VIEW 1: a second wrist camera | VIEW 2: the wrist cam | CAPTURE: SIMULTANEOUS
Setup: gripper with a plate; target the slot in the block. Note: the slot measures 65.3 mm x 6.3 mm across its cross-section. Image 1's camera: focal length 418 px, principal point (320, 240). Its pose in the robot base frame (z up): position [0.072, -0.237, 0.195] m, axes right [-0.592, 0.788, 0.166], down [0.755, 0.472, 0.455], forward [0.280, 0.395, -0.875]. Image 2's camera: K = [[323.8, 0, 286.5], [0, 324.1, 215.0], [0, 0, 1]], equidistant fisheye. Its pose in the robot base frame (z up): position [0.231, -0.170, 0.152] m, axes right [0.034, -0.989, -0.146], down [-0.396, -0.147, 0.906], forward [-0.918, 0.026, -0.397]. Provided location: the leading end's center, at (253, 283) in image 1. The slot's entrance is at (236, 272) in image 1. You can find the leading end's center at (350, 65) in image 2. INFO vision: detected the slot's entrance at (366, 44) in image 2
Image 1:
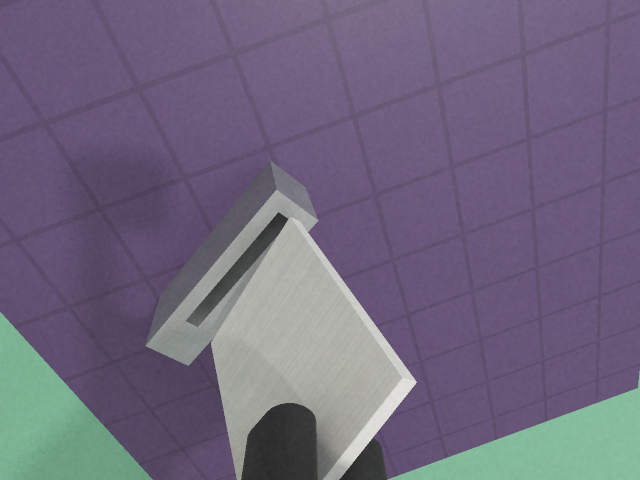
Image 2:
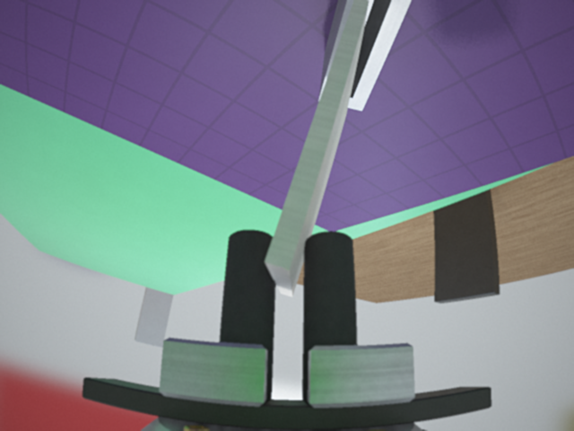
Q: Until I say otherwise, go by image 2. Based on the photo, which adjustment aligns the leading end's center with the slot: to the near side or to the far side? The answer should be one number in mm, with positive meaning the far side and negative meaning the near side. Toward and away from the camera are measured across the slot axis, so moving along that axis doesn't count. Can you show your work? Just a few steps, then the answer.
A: Image 2: leading end at (350, 65), slot at (366, 44)
Image 1: leading end at (253, 283), slot at (236, 272)
Let g be the gap along the axis, d the offset away from image 2's camera, and s the offset to the right in image 2
s ≈ -6.4 mm
In image 2 it looks 8.4 mm out along the axis: 0.58 g + 0.82 d + 0.03 s = 8.4
In image 1 it looks 4.5 mm out along the axis: 0.52 g - 0.8 d - 0.29 s = 4.5
Solving: g = 10.2 mm, d = 3.3 mm
Answer: -3.3
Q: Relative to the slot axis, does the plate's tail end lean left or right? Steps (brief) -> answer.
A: Leading end at (350, 65)
50 mm back along its center line: (318, 173)
If it were straight, that would be at (345, 171)
The difference has a component of 27.6 px left
At about 3.26 px/mm, that's 27.6 / 3.26 = 8.5 mm
Its tail end leans asin(8.5 / 50) = 10° that way, so its leading end points right
Answer: left
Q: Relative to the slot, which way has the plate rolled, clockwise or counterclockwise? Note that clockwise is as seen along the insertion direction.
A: counterclockwise
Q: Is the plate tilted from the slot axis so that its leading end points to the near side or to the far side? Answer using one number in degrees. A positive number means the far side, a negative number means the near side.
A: -4
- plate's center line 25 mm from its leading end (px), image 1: (268, 321)
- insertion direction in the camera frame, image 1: [-0.17, -0.45, 0.87]
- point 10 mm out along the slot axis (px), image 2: (366, 58)
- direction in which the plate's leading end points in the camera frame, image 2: [0.30, -0.91, 0.30]
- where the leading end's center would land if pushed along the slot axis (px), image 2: (350, 50)
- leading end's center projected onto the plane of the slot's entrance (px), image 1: (253, 270)
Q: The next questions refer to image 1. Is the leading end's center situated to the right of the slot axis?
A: yes
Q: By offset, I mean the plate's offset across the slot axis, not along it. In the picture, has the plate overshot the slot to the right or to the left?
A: It has overshot to the right.
